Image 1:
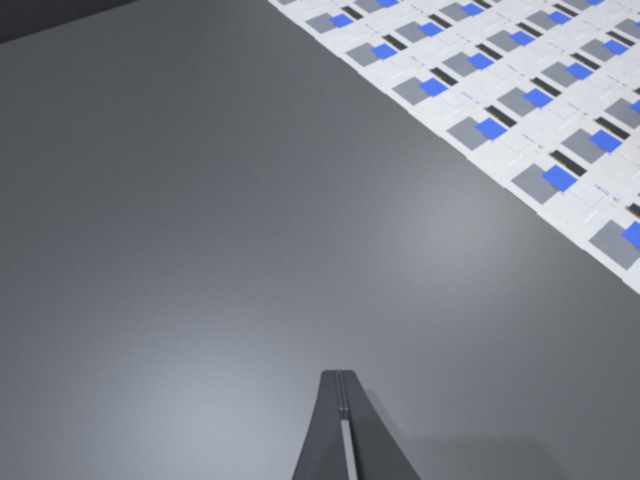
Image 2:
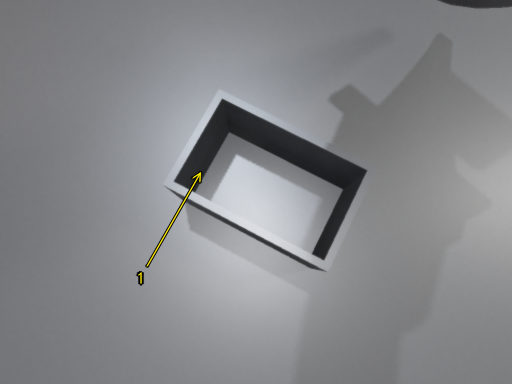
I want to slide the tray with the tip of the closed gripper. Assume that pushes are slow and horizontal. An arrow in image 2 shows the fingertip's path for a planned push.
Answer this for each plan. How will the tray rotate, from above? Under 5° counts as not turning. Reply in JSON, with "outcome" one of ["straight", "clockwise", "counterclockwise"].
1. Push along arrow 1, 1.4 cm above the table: {"outcome": "clockwise"}
